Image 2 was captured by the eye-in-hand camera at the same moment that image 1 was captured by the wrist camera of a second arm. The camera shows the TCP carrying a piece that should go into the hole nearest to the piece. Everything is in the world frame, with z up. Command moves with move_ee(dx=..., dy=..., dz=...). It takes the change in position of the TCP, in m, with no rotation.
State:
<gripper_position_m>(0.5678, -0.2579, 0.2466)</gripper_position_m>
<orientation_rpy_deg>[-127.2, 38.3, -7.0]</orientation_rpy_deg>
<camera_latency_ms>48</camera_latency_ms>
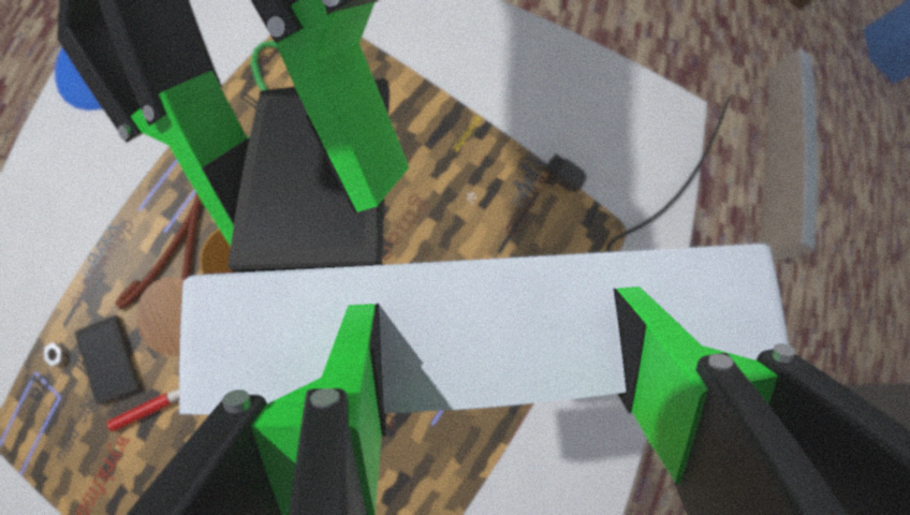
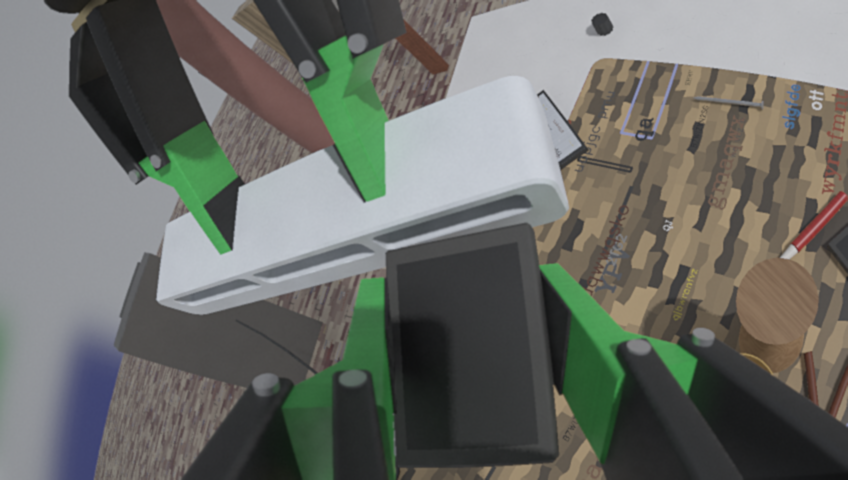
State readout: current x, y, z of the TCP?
(0.5678, -0.2579, 0.2466)
